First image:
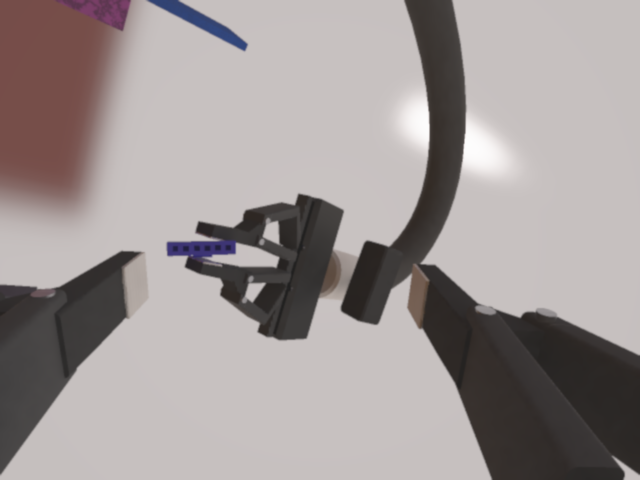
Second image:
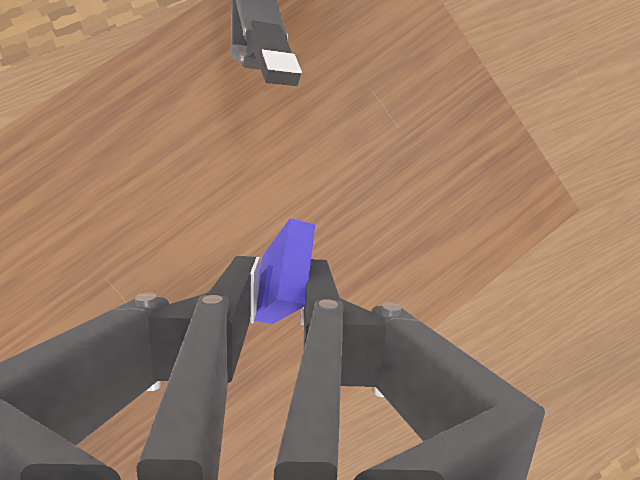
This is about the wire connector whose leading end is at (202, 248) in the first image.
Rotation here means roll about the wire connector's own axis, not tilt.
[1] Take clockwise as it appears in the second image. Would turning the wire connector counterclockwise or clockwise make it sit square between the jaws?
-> counterclockwise
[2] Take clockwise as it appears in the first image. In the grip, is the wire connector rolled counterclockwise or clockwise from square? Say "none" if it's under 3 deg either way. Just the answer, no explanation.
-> counterclockwise
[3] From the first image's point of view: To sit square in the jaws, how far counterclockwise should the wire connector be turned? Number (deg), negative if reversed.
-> -17
